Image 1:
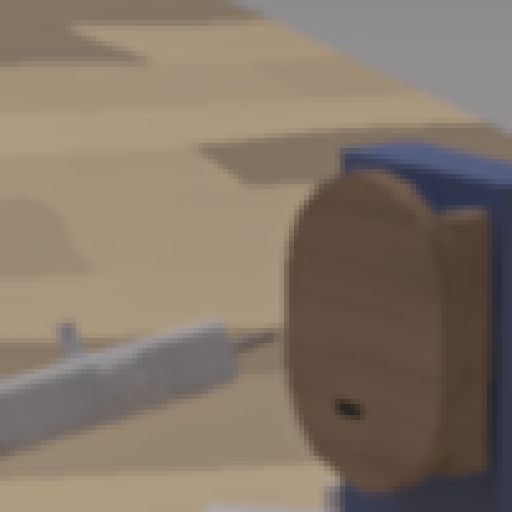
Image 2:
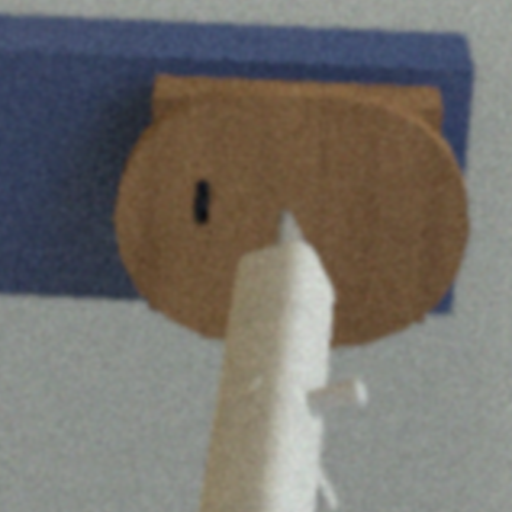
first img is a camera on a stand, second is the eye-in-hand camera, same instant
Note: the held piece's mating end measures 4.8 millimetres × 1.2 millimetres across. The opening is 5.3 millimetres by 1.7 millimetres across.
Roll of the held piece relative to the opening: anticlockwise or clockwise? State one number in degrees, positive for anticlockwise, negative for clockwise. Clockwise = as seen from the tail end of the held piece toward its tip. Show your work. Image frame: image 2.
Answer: Across its tip, its midline runs from (286, 230) to (297, 226)
Matched to the opening, that would run from (285, 228) to (298, 229)
So it's rolled about 25° anticlockwise
Answer: +25
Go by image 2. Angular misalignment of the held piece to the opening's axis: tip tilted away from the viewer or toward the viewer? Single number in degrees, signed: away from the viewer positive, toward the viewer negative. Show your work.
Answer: Tip at (291, 228)
30 mm back along its center line: (266, 436)
If it were straight, that would be at (294, 397)
The difference has a component of 41.6 px away from the viewer
At about 10.28 px/mm, that's 41.6 / 10.28 = 4.0 mm
Its tail end leans asin(4.0 / 30) = 8° that way, so its tip points toward the viewer
Answer: -8
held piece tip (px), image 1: (262, 339)
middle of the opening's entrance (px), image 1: (348, 409)
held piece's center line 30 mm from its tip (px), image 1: (71, 399)
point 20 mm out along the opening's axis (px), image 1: (209, 433)
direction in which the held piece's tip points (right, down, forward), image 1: [0.68, -0.16, 0.71]
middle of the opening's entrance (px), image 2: (202, 202)
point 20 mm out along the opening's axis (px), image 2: (194, 300)
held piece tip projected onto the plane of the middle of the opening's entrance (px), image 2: (291, 181)
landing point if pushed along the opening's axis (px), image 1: (333, 328)
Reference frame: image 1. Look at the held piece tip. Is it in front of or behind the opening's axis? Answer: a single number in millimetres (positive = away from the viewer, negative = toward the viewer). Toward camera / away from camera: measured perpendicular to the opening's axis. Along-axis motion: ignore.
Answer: +0.4
